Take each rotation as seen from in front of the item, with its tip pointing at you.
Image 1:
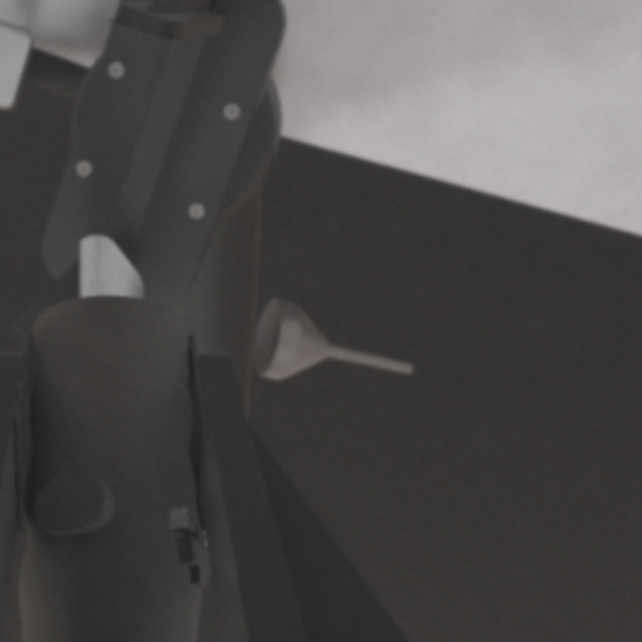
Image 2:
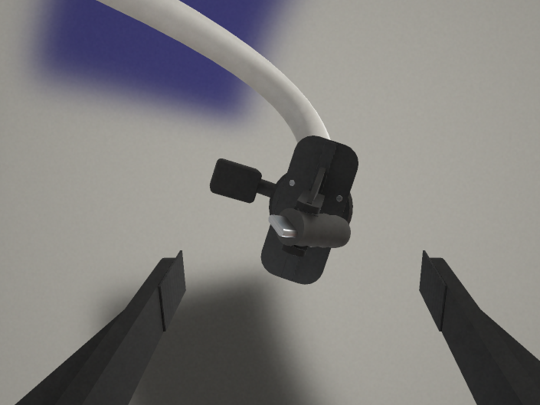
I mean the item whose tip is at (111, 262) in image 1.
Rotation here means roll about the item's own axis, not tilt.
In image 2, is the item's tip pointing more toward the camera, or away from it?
Toward
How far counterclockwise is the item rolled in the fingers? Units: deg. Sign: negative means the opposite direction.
-22.7
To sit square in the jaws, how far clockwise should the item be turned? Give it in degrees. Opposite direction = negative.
-22.7
